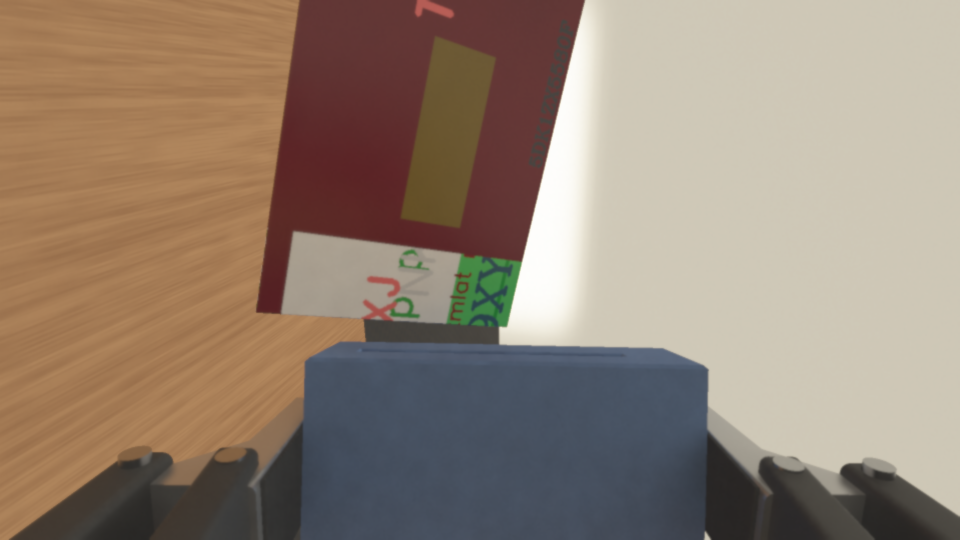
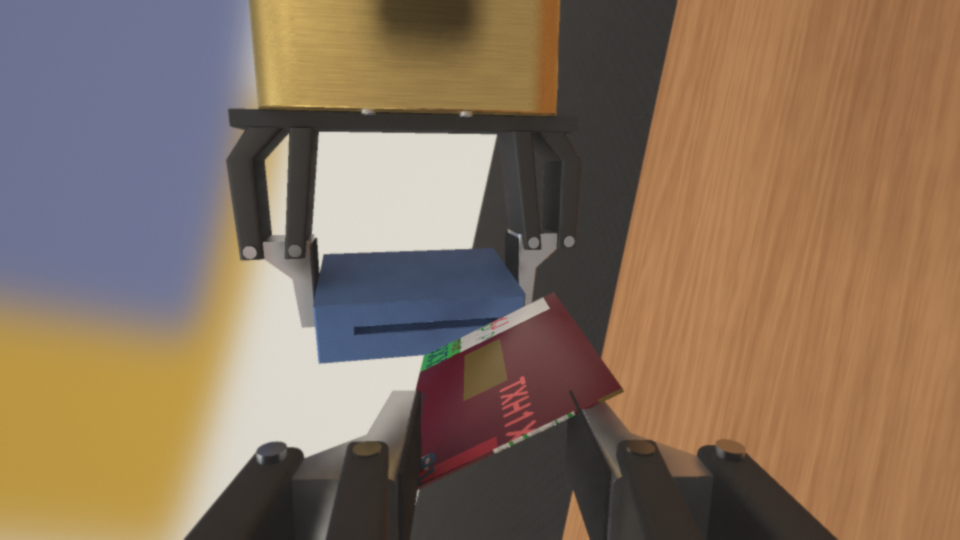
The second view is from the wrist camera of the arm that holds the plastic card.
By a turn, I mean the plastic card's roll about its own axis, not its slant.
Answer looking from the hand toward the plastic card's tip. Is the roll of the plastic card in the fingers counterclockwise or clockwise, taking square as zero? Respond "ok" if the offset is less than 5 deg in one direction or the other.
counterclockwise
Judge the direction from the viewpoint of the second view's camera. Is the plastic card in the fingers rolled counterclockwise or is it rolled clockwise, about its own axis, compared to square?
counterclockwise
